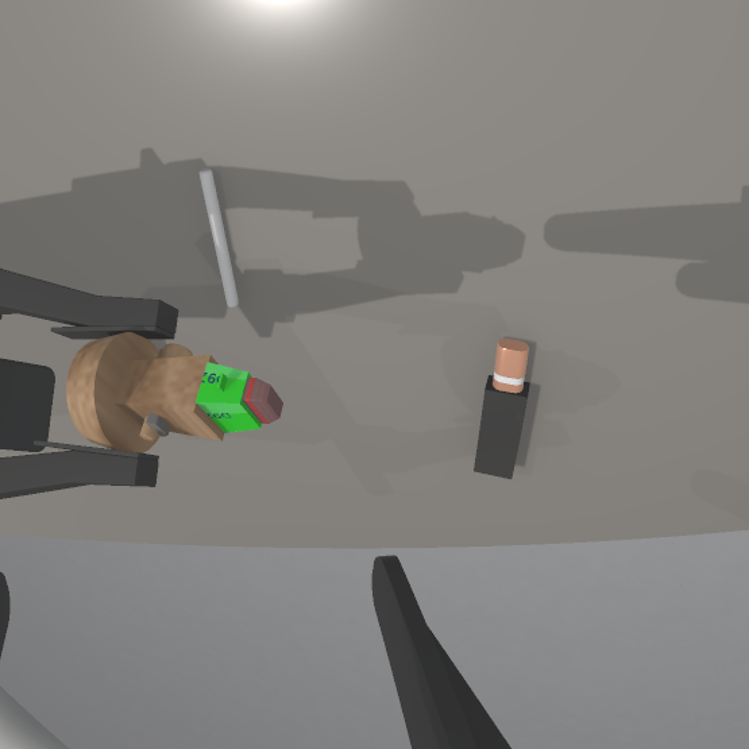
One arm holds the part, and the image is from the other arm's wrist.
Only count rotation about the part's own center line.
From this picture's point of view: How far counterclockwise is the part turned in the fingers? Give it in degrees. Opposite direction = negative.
-18
